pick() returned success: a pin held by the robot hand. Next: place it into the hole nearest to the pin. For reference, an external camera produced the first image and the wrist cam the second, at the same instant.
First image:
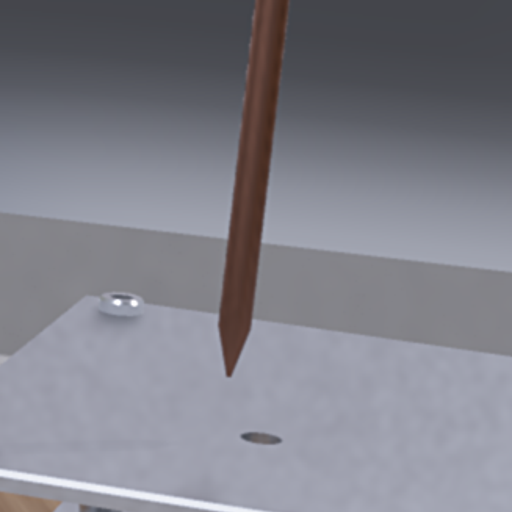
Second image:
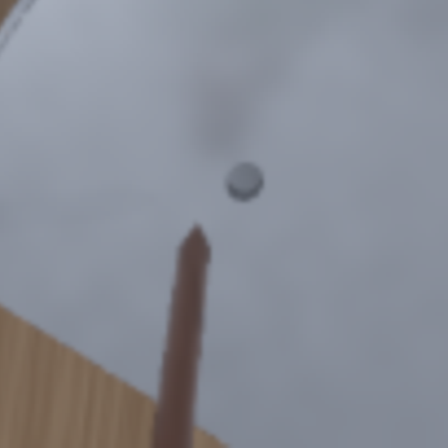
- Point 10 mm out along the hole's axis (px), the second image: [236, 247]
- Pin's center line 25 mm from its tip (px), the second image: [175, 409]

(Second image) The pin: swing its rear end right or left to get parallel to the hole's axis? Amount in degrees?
Left, 2.0°

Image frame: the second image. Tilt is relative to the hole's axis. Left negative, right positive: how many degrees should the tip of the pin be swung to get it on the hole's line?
2.0°

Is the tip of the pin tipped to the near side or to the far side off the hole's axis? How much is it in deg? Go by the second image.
Far side, 5.1°
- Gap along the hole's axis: 5.9 mm
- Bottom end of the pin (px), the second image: [197, 225]
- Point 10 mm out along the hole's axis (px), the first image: [273, 332]
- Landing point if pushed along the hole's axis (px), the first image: [221, 439]
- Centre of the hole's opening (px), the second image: [244, 181]
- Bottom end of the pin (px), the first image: [228, 377]
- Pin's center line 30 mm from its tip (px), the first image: [267, 45]

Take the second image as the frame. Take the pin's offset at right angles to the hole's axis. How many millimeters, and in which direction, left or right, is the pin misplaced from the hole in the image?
4.0 mm, left

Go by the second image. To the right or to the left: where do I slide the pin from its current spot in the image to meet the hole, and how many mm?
To the right, 4.0 mm

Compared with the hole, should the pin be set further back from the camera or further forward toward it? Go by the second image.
Further forward
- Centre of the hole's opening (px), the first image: [261, 438]
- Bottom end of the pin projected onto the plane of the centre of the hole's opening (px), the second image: [203, 187]

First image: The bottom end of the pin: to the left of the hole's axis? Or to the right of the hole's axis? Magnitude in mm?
Left, 3.6 mm

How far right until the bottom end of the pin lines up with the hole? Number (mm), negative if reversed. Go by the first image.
+3.6
